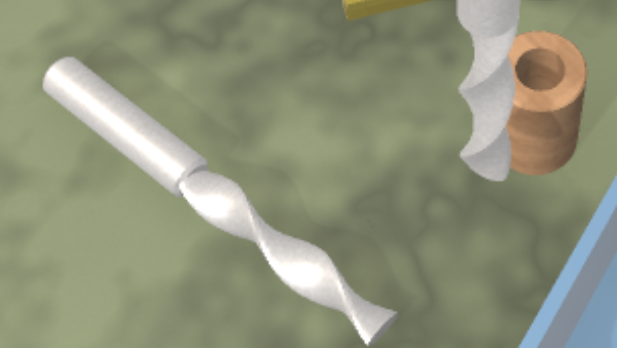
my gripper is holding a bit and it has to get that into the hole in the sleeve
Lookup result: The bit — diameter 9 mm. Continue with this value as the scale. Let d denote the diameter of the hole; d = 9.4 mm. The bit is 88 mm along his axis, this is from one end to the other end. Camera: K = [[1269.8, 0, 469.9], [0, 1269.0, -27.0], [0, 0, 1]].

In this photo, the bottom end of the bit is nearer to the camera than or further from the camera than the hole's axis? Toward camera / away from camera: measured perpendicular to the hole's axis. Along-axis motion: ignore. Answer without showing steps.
nearer
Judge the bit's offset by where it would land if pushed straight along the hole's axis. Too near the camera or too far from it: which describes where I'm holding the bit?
Too near the camera.
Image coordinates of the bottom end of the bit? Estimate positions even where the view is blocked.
(485, 165)
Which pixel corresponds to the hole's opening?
(540, 69)
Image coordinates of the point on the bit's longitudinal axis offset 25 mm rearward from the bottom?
(486, 95)
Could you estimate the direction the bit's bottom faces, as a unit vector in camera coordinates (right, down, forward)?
[0.00, 0.58, 0.82]
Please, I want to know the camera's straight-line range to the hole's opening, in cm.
23.8 cm
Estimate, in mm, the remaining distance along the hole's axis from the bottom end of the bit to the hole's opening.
2.0 mm
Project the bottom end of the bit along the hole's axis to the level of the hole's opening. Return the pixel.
(484, 170)
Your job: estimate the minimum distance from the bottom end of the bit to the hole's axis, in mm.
23.5
